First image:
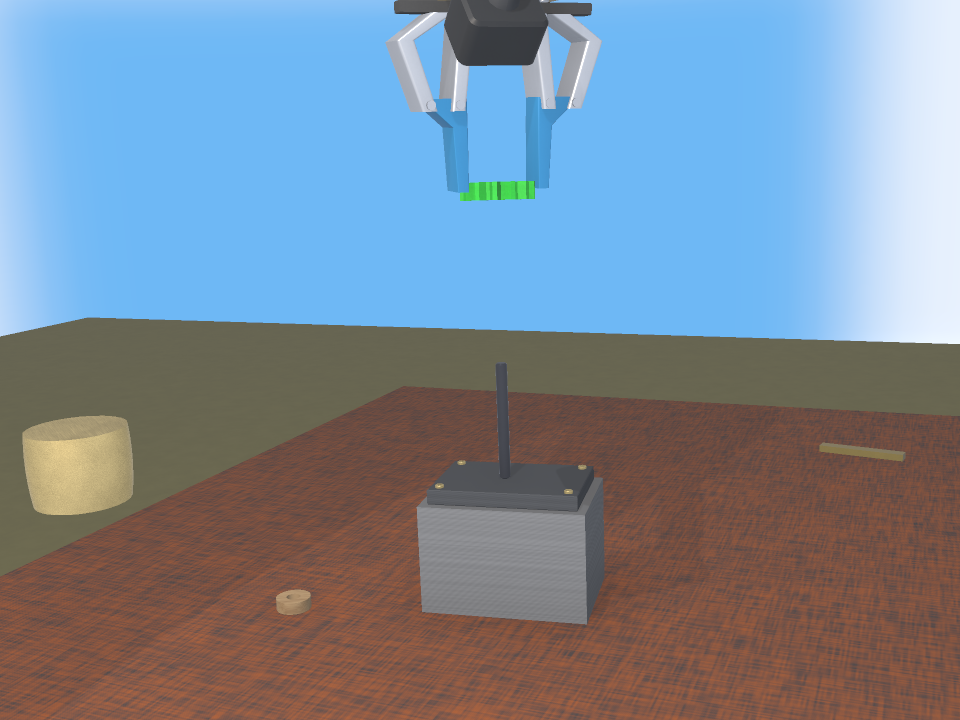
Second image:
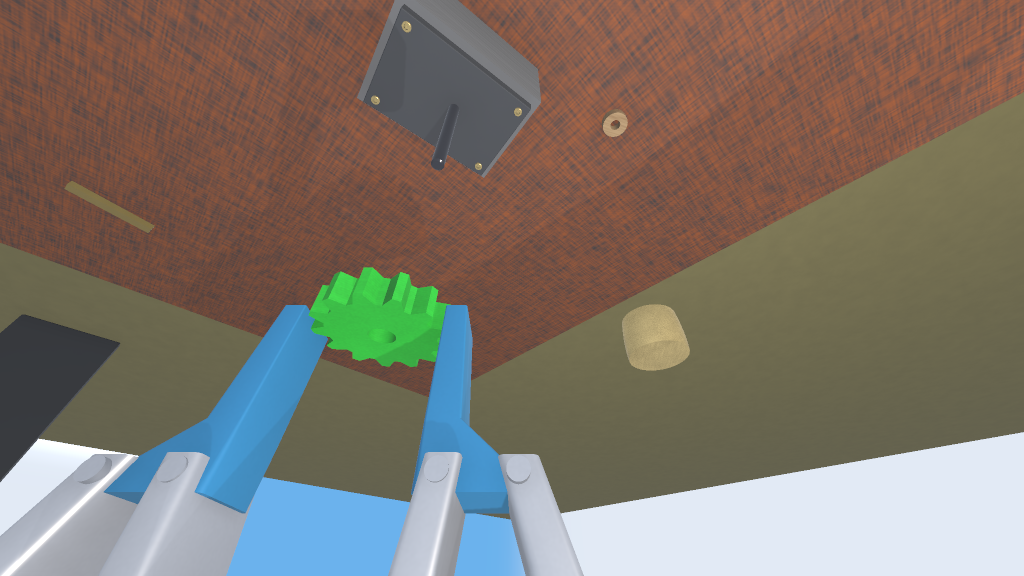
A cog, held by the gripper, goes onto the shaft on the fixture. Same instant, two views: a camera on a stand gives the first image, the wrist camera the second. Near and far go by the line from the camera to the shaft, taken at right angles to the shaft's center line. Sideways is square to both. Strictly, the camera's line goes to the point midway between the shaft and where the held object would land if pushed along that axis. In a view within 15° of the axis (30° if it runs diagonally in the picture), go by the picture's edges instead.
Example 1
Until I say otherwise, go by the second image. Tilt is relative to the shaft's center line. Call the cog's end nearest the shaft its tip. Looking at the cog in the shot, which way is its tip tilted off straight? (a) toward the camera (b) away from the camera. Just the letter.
a
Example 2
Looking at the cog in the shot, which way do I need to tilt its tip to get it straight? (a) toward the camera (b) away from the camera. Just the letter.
b
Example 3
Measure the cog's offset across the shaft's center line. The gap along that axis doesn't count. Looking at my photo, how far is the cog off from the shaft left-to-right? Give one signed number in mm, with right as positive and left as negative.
-1.2 mm
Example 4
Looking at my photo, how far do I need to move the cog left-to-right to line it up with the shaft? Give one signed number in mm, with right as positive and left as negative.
+1.2 mm
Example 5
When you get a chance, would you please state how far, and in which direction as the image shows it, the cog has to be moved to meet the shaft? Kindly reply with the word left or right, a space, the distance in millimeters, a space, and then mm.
right 1.2 mm
